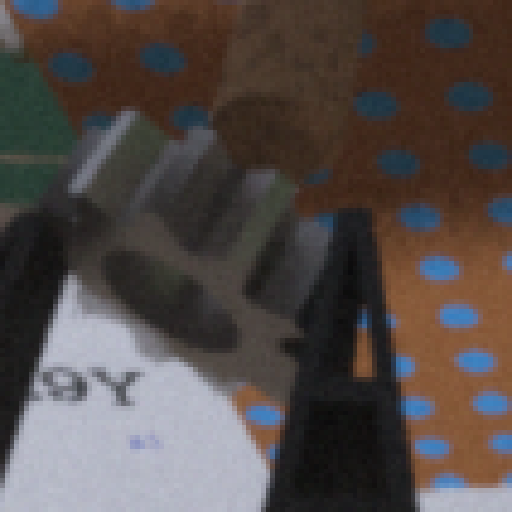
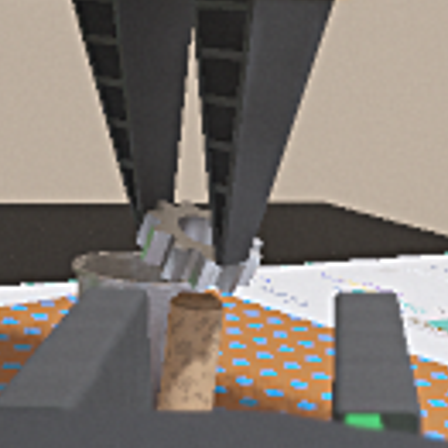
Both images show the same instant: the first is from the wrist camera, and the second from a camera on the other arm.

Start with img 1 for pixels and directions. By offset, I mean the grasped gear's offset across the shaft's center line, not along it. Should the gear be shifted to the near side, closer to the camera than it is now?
No

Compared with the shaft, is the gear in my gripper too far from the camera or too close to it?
It's too close to the camera.

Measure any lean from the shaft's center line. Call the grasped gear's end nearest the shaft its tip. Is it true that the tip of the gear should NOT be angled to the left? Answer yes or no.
no

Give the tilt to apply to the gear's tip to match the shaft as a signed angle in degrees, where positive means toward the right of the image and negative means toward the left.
-18.9°

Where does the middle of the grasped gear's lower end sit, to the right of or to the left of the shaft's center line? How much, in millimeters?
3.3 mm left

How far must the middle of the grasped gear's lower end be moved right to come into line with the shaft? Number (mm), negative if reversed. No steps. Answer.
3.3

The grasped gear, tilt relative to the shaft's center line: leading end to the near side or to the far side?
near side

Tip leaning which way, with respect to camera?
Toward the camera.

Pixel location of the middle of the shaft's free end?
(272, 152)

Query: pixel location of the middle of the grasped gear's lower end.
(220, 219)

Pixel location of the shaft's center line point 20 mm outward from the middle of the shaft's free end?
(228, 362)

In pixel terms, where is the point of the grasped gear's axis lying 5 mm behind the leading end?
(189, 270)

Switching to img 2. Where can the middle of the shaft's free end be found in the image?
(198, 296)

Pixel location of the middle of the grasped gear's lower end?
(194, 260)

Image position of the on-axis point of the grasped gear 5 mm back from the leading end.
(201, 242)

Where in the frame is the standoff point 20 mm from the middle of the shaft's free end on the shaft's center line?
(207, 214)

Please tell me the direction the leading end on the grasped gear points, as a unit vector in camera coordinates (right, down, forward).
[-0.38, 0.86, 0.33]

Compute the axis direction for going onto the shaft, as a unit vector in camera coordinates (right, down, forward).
[-0.13, 0.98, 0.13]

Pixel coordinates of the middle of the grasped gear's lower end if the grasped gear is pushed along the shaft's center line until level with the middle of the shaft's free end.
(190, 300)

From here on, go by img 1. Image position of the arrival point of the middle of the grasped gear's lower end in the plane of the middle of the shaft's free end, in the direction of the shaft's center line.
(242, 125)
